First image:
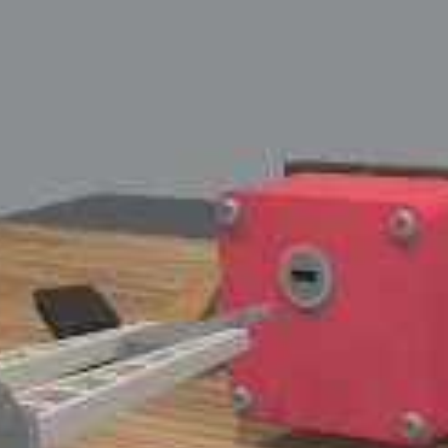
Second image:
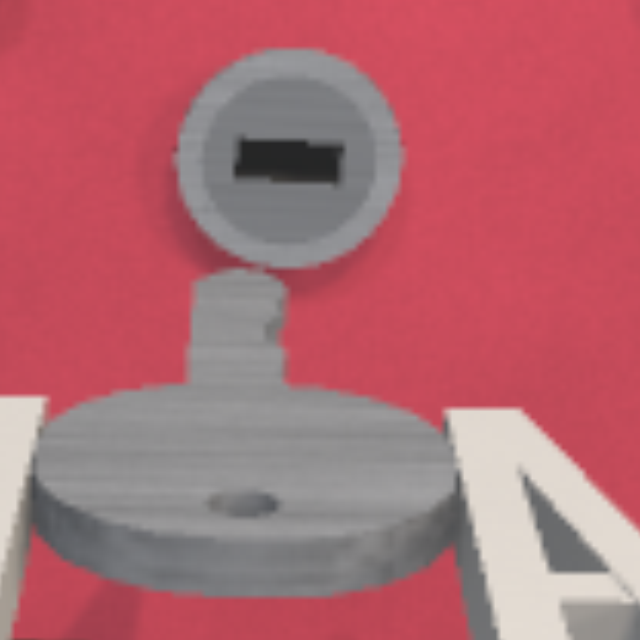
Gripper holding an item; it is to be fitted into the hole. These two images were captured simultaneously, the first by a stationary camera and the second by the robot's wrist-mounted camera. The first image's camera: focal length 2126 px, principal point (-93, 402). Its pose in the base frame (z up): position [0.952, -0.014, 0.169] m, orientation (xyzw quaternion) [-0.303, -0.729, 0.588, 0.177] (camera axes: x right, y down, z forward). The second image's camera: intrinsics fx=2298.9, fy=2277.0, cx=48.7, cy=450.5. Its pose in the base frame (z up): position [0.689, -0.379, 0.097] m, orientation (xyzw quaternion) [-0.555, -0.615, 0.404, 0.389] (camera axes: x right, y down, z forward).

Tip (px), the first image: (272, 308)
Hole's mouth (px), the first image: (304, 276)
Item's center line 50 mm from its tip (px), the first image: (143, 349)
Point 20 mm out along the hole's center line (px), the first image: (255, 291)
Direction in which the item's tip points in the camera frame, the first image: [0.75, -0.23, 0.61]
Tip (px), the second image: (245, 285)
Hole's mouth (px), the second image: (288, 161)
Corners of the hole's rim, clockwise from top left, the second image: (236, 138), (343, 143), (340, 184), (234, 179)
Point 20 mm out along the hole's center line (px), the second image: (293, 234)
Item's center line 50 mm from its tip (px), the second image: (242, 565)
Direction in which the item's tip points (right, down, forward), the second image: [0.08, -0.37, 0.93]
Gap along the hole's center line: 10.0 mm
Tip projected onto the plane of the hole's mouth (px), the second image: (245, 247)
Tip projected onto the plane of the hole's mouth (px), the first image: (297, 300)
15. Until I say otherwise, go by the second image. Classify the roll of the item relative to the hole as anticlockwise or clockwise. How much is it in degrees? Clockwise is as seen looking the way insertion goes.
Anticlockwise, 2°
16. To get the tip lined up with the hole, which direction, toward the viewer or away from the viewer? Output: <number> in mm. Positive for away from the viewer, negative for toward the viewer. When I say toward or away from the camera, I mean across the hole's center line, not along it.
-6.7
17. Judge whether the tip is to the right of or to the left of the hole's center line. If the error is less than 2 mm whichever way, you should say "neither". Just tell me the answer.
Left
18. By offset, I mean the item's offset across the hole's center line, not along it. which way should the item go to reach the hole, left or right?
right
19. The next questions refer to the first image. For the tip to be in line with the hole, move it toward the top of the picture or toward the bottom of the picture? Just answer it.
Up
